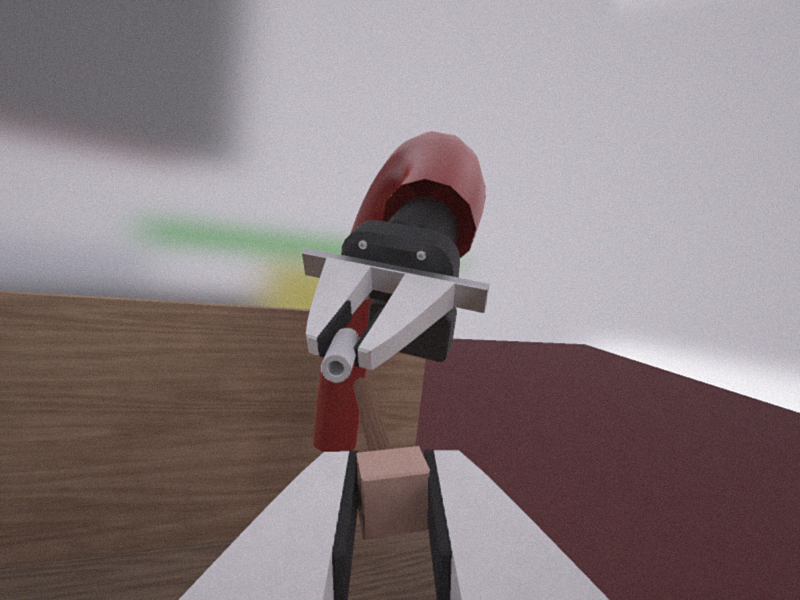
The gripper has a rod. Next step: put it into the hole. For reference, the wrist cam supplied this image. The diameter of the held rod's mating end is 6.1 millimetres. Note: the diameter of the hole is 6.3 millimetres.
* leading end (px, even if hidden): (361, 385)
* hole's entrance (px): (335, 368)
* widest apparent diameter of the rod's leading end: 14 px
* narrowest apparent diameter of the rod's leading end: 13 px
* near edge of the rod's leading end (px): (363, 378)
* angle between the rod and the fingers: 10°
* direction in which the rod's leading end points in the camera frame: [-0.20, -0.18, 0.96]
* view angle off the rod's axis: 23°
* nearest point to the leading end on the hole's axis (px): (330, 384)
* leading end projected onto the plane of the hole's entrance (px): (364, 369)
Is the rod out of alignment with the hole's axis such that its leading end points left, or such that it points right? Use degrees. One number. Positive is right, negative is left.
-10
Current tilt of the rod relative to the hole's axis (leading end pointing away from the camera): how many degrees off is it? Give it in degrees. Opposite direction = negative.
5
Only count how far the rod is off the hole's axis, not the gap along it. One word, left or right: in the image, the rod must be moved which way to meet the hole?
left
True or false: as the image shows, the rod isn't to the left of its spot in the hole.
True
